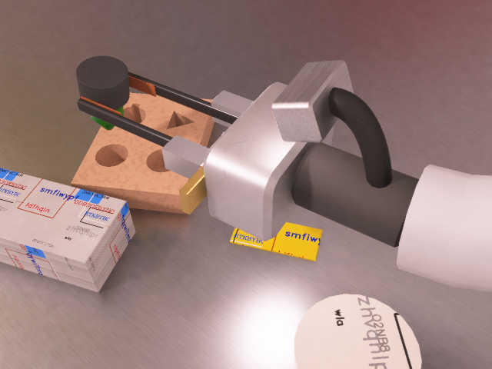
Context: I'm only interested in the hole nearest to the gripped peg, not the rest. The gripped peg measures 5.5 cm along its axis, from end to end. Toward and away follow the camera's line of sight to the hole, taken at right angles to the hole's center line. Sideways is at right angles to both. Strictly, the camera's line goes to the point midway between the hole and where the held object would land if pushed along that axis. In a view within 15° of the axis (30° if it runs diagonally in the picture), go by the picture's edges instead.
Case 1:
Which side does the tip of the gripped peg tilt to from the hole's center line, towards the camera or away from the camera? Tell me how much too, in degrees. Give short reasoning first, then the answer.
If it were straight, the gripped peg would be seen about 51° from end-on
It's seen about 44° from end-on
Its top leans 51 - 44 = 7° towards the camera, so its tip points away from the camera
So: away, 7 degrees
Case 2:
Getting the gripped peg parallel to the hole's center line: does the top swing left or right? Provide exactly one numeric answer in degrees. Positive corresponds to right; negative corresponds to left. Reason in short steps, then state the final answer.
Tip at (109, 127)
50 mm back along its center line: (102, 77)
If it were straight, that would be at (93, 73)
The difference has a component of 7.6 px right
At about 1.45 px/mm, that's 7.6 / 1.45 = 5.2 mm
Its top leans asin(5.2 / 50) = 6° that way, so its tip points left
So: -6
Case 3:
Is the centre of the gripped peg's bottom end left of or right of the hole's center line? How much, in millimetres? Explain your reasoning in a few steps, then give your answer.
Tip at (109, 127), hole at (111, 155)
Gap along the axis ≈ 23.0 mm
Pushed straight in, it lands at (115, 148)
Its miss has a component of 4.9 px right
Scale that way ≈ 1.27 px/mm
Offset = 4.9 / 1.27 = 3.9 mm
So: right, 3.9 mm
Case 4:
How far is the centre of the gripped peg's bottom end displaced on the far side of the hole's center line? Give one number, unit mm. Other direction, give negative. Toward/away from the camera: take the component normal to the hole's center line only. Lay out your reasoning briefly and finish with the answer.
Tip at (109, 127), hole at (111, 155)
Gap along the axis ≈ 23.0 mm
Pushed straight in, it lands at (115, 148)
Its miss has a component of 5.4 px away from the camera
Scale that way ≈ 0.82 px/mm
Offset = 5.4 / 0.82 = 6.6 mm
So: 6.6
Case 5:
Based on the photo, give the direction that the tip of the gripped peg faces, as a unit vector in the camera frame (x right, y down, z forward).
[-0.13, 0.61, 0.78]
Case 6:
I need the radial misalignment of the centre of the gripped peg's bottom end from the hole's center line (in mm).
7.6 mm
